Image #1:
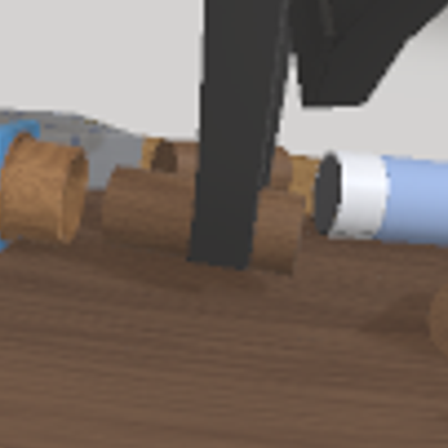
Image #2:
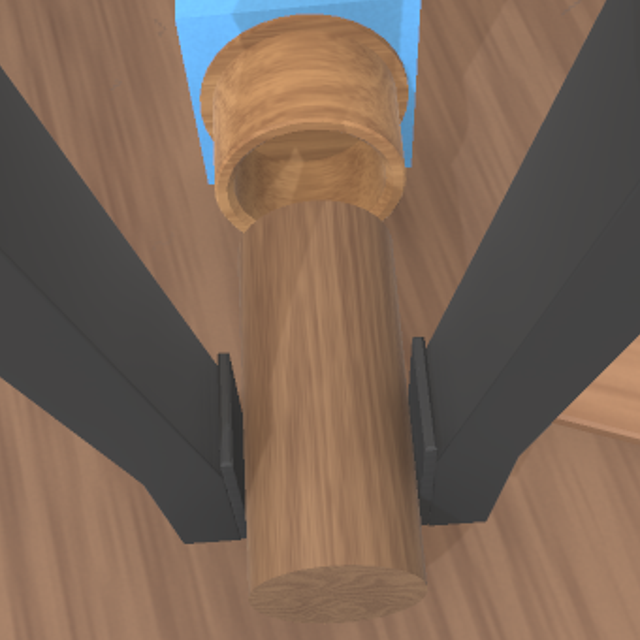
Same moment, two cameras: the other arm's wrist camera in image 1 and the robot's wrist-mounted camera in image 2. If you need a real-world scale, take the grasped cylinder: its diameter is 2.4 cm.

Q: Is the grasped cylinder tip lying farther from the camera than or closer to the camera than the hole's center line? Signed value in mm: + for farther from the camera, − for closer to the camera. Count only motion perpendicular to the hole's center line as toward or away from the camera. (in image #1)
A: 0.0
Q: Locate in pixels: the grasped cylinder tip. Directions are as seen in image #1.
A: (112, 204)
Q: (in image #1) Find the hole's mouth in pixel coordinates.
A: (74, 197)
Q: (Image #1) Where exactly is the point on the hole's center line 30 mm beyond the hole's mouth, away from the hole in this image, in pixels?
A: (171, 214)
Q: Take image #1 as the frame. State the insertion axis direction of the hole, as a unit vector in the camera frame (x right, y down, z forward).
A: [-0.96, -0.15, 0.25]
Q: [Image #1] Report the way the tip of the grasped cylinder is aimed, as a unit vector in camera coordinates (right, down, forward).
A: [-0.95, -0.14, 0.26]
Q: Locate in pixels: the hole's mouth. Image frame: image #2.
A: (310, 190)
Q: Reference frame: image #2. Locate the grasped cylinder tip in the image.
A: (315, 252)
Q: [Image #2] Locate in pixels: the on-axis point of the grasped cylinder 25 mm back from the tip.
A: (324, 392)
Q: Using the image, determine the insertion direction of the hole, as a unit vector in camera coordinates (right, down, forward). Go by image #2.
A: [-0.05, -0.92, 0.39]
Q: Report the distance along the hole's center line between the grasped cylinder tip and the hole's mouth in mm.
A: 11.9 mm
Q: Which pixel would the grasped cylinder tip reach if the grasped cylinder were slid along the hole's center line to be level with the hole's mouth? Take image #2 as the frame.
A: (310, 190)
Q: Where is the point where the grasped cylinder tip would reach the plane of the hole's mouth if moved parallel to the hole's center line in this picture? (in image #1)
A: (74, 197)
